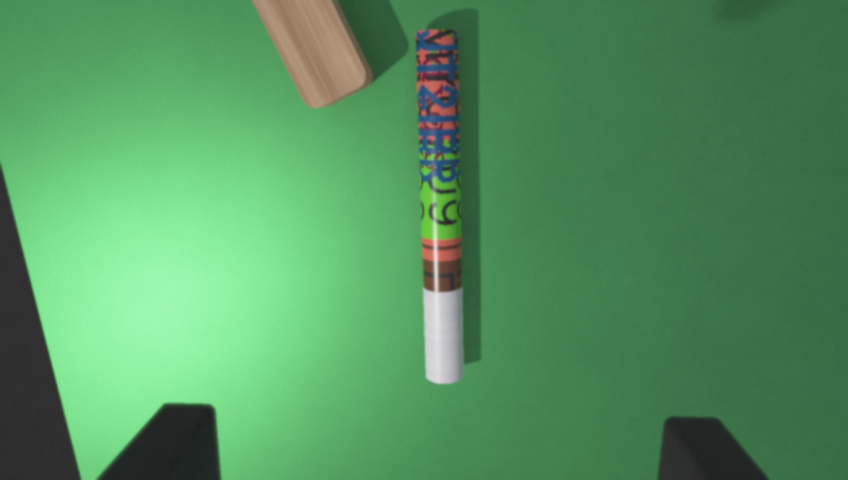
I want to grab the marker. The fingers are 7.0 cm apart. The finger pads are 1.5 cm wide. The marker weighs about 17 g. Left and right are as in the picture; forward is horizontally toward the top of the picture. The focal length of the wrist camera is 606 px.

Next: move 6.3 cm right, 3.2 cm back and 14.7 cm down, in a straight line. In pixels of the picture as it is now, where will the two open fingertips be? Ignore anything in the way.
(508, 314) and (682, 318)

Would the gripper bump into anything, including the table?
No

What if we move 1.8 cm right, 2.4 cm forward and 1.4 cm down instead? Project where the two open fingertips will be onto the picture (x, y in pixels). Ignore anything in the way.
(338, 283) and (745, 292)
